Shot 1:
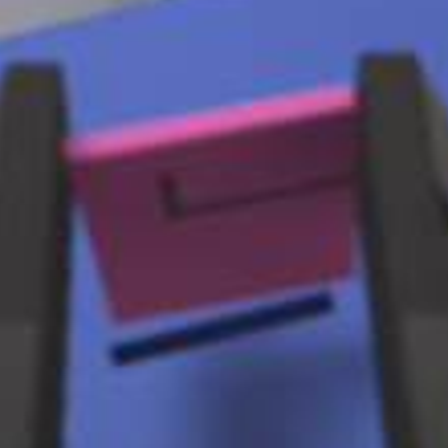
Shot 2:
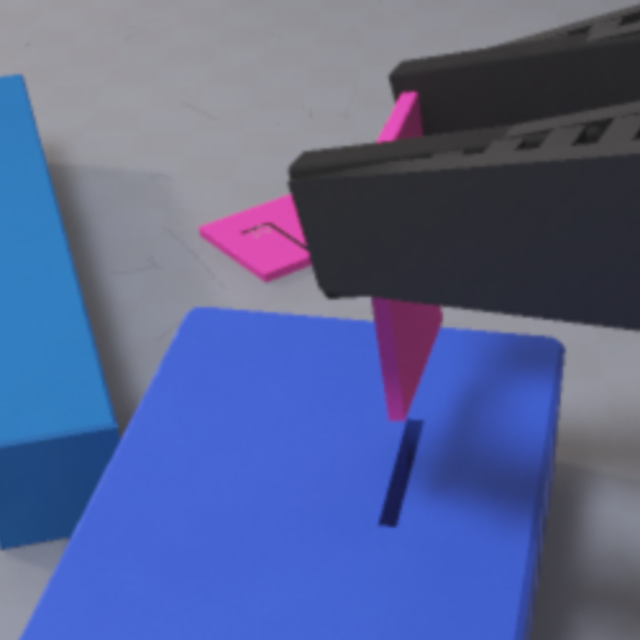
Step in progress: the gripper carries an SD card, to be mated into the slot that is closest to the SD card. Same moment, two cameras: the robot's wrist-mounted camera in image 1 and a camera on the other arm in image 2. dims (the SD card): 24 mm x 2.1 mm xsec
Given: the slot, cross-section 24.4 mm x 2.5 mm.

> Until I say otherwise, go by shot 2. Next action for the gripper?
Tilt the SD card's top 7 deg to the right, pivoting on its bottom. Turn it 3 deg anticlockwise, as seen from its top. Shift the SD card 2 mm to the left and 1 mm nearer to the camera. Then guide it straight in.
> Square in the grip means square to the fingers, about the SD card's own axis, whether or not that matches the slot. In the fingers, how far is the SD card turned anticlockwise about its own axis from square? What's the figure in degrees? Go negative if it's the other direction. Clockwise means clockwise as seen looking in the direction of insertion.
9
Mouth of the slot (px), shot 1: (222, 328)
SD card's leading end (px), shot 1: (233, 293)
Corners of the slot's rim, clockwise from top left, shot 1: (107, 345), (330, 289), (337, 311), (112, 369)
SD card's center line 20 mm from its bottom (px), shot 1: (218, 193)
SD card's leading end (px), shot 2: (417, 369)
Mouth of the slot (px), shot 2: (402, 470)
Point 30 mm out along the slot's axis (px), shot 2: (403, 276)
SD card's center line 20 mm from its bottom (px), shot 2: (399, 229)
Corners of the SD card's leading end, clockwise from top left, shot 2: (428, 321), (443, 321), (405, 422), (388, 422)
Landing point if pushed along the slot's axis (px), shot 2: (415, 466)
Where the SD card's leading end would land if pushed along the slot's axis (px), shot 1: (238, 341)
